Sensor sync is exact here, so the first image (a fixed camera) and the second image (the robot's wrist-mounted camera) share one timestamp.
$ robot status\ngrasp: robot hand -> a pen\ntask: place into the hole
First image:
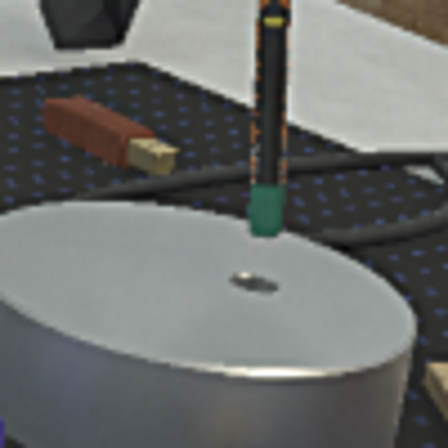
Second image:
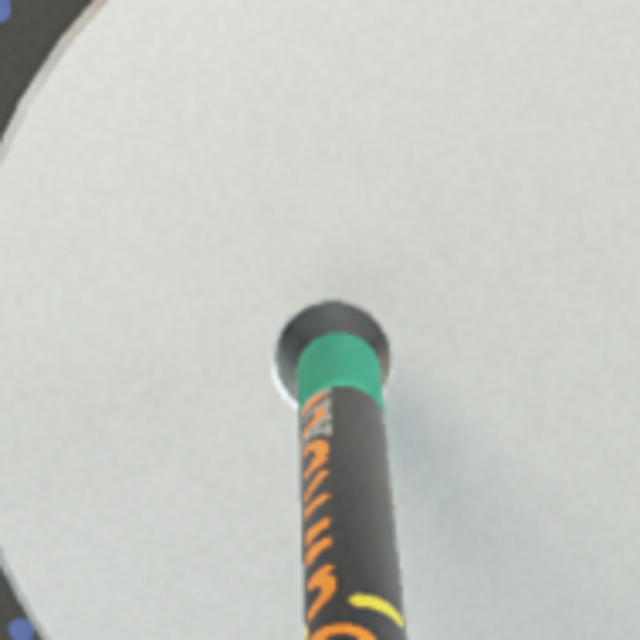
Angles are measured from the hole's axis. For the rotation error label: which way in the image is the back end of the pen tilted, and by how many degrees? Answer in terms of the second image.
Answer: Right, 3°
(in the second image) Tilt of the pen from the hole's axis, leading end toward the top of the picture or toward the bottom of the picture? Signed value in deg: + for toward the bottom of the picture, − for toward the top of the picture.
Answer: -10
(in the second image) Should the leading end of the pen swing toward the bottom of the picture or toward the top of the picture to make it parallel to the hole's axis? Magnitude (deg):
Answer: Down, 10 deg
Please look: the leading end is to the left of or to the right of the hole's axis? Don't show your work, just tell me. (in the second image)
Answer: Right
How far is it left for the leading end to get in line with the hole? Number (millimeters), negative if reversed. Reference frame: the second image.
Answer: +1
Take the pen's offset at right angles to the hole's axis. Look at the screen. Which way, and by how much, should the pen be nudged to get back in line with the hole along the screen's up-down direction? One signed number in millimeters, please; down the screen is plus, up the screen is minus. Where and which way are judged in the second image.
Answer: +2 mm
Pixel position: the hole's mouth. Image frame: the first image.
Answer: [253, 282]
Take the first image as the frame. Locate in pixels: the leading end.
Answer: [265, 236]
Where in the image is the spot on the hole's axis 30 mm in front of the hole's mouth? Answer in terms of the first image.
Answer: [276, 159]
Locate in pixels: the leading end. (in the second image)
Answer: [338, 367]
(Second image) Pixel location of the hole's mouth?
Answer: [332, 360]
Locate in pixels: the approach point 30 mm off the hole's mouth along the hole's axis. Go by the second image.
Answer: [324, 444]
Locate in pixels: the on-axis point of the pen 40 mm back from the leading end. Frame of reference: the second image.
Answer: [352, 581]
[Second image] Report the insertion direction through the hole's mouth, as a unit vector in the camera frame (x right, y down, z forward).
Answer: [0.00, -0.38, 0.92]
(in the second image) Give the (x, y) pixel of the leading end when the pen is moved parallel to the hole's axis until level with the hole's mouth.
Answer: [340, 337]
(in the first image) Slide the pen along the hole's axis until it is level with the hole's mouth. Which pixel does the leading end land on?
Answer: [256, 286]
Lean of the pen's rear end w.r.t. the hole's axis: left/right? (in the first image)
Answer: Left
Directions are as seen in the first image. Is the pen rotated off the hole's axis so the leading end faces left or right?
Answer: Right
